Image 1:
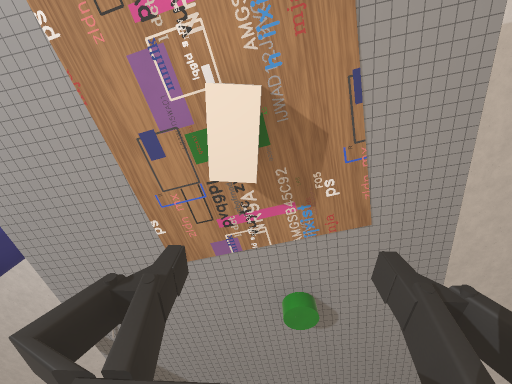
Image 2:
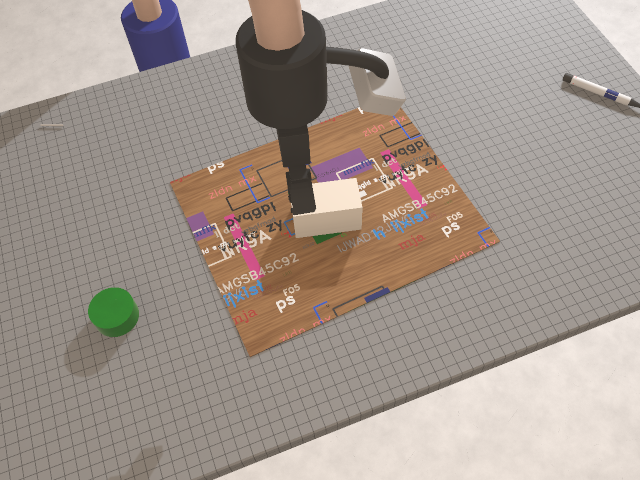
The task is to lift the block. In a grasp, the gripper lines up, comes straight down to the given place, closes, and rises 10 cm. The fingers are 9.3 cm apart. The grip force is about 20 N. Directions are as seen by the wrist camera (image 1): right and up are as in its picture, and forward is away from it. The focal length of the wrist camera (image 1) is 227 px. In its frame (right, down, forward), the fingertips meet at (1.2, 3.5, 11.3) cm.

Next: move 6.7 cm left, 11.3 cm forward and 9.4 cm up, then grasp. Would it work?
No.
